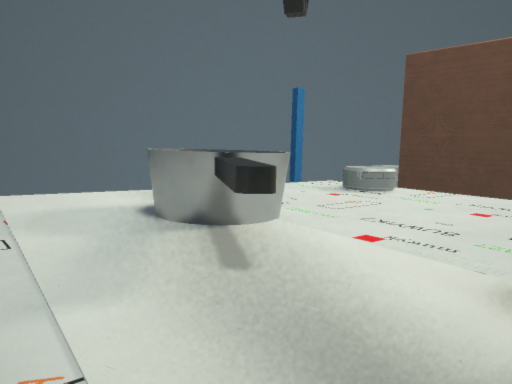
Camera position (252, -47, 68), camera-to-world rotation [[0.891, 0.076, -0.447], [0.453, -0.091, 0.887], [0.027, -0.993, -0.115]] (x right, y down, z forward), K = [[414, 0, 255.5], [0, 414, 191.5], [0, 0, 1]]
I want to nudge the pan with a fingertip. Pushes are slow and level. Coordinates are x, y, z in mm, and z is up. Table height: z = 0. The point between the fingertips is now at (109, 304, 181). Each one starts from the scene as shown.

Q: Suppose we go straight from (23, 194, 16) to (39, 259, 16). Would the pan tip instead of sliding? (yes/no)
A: no

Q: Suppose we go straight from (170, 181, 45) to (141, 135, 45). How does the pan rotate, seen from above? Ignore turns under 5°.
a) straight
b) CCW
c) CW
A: c

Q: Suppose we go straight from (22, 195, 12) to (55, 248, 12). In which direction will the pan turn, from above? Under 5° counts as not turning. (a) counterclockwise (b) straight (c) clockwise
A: a
